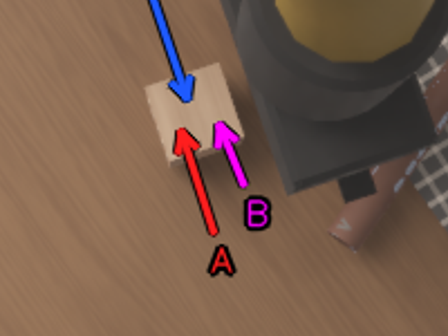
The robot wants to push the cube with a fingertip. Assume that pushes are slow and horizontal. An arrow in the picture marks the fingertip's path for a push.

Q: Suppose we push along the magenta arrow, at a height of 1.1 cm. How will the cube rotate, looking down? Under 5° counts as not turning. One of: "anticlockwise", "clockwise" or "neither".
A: anticlockwise
